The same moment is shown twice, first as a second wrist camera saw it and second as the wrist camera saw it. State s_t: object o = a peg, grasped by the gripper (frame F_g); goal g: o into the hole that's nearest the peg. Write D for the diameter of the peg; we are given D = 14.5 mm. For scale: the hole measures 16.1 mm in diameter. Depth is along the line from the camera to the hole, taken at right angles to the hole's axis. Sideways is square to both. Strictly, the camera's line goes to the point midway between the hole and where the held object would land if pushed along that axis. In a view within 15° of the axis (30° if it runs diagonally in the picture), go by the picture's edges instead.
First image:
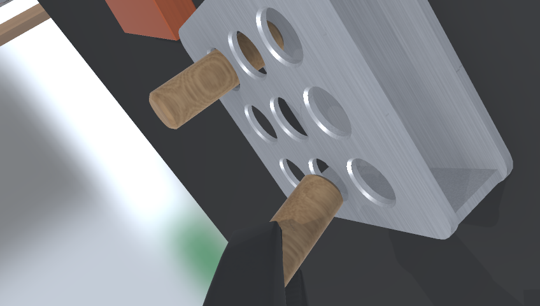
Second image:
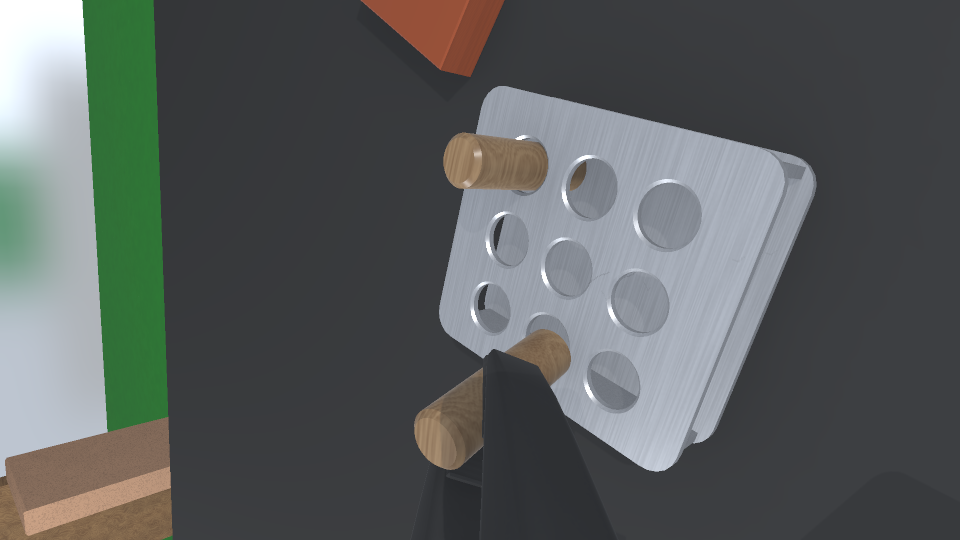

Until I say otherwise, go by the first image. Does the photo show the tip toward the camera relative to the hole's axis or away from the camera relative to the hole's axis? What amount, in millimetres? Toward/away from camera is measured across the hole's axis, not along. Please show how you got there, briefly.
The first image: tip at (325, 187), hole at (328, 179)
The second image: tip at (550, 351), hole at (544, 341)
Let g be the gap along the axis, d the offset away from the first image's camera, and s the offset downward in the first image
s ≈ 1.3 mm
In the first image it looks 2.3 mm out along the axis: 0.93 g + 0.38 d = 2.3
In the second image it looks -0.7 mm out along the axis: 0.64 g + 0.73 d + 0.25 s = -0.7
Solving: g = 4.7 mm, d = -5.6 mm
=> toward, 5.6 mm
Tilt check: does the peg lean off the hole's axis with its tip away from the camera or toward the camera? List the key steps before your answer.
Tip at (325, 187)
20 mm back along its center line: (288, 237)
If it were straight, that would be at (277, 229)
The difference has a component of 1.8 px toward the camera
At about 0.83 px/mm, that's 1.8 / 0.83 = 2.2 mm
Its back end leans asin(2.2 / 20) = 6° that way, so its tip points away from the camera
=> away
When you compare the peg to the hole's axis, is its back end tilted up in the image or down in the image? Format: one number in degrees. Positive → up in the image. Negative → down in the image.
-11
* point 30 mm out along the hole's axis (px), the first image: (258, 240)
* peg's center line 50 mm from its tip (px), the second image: (435, 442)
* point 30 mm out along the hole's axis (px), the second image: (473, 362)
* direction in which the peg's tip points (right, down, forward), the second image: [0.57, -0.28, 0.77]
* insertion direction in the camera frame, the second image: [0.68, -0.09, 0.73]
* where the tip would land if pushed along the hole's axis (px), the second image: (560, 348)
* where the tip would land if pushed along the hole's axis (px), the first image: (335, 178)
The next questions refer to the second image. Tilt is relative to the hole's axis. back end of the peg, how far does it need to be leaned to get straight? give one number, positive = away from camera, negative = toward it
+2°
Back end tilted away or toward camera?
toward
